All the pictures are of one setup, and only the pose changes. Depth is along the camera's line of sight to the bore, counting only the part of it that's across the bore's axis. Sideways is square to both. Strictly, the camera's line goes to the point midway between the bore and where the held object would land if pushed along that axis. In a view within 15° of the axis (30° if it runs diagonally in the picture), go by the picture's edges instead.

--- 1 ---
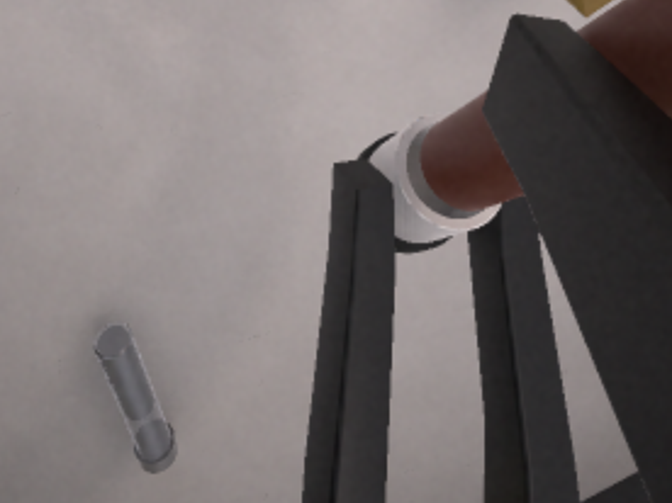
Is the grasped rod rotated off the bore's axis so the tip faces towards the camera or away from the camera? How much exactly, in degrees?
0°
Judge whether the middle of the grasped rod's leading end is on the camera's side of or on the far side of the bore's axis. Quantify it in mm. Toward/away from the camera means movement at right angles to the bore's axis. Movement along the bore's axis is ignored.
0 mm

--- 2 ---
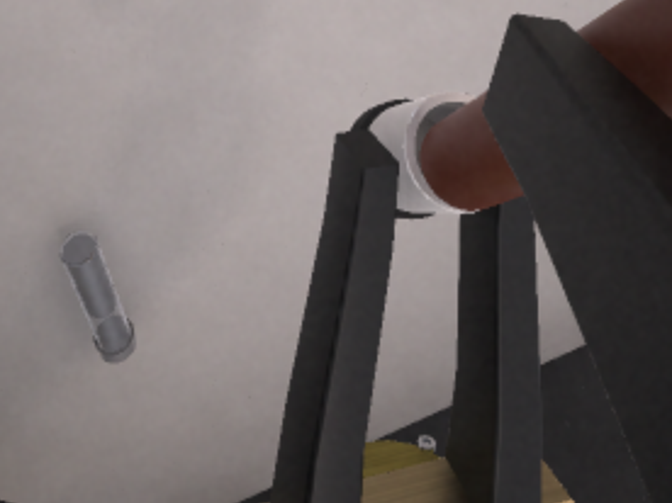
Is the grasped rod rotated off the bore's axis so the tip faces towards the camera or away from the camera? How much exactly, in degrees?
away, 3°
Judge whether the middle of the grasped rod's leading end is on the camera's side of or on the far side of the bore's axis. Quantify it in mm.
0 mm

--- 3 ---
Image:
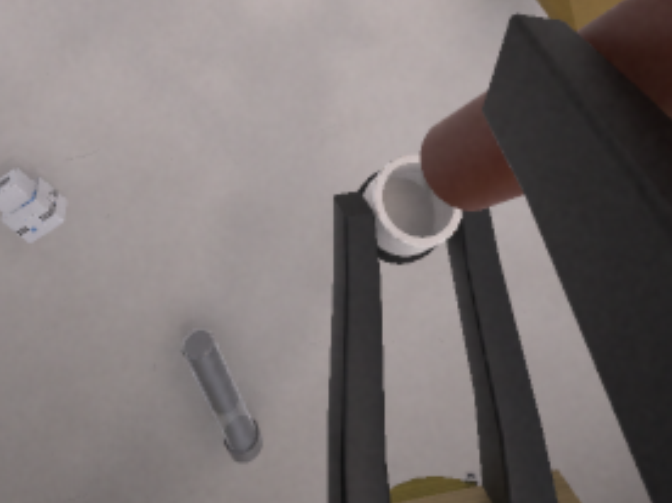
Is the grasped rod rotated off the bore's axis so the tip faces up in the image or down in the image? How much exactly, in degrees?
up, 1°
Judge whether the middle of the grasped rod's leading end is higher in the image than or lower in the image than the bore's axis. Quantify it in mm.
lower, 3 mm

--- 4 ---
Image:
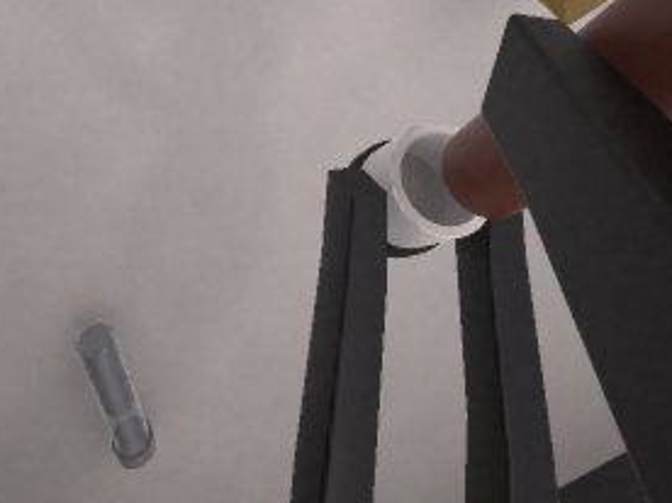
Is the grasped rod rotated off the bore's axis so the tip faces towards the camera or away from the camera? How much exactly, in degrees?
away, 5°
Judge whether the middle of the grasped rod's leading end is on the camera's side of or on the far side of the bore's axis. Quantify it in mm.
far side, 3 mm

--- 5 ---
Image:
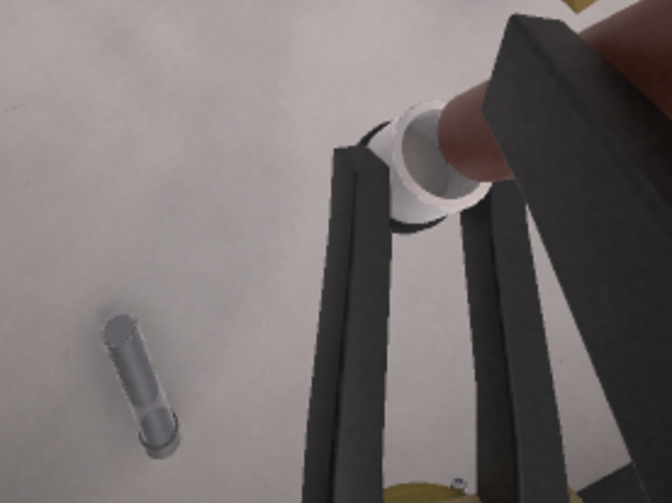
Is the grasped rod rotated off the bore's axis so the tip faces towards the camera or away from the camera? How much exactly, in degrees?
away, 7°
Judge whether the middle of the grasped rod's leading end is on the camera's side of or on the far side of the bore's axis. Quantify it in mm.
far side, 2 mm

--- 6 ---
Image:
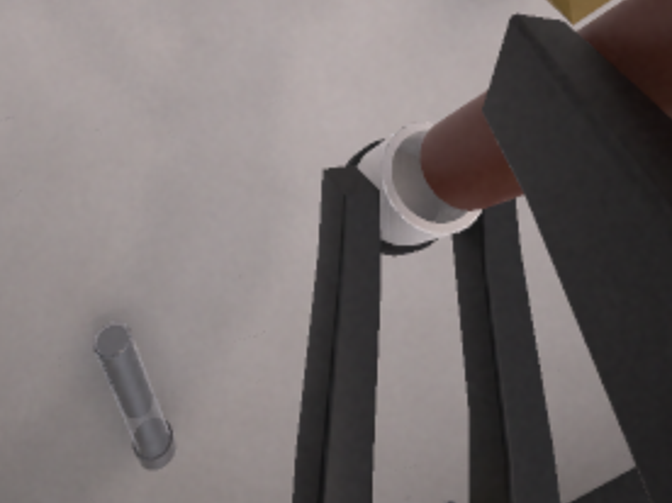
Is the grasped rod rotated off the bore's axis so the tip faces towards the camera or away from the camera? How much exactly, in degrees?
0°
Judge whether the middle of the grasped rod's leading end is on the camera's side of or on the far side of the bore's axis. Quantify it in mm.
0 mm

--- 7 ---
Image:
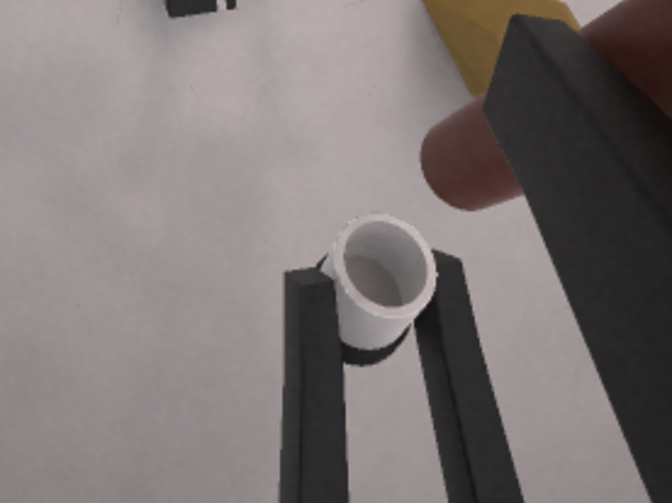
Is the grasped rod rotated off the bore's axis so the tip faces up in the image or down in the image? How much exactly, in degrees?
up, 17°
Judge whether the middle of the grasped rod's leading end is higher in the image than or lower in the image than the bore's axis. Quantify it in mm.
higher, 6 mm

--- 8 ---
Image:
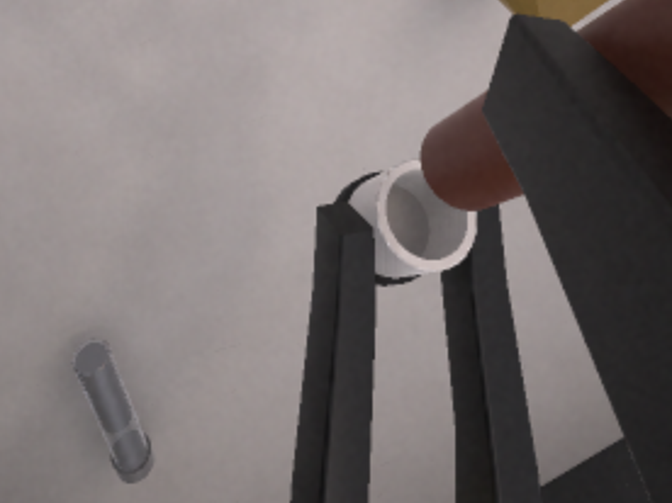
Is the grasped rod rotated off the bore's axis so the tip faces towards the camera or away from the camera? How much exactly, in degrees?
away, 2°
